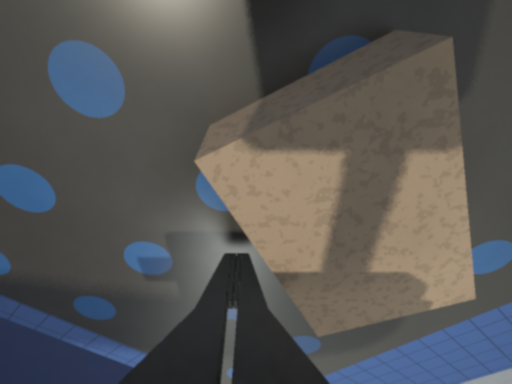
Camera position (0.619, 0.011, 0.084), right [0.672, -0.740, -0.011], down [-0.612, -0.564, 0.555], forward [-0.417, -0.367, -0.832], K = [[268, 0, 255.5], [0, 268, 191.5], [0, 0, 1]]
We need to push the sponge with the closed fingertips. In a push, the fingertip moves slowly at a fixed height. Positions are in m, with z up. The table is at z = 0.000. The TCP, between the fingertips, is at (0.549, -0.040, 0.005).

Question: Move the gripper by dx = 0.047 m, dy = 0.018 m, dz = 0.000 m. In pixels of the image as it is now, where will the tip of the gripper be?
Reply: (287, 156)

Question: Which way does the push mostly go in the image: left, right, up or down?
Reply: up

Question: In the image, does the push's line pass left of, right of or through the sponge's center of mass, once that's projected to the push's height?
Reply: Left of it

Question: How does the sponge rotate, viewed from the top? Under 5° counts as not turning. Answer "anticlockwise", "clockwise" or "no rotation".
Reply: clockwise
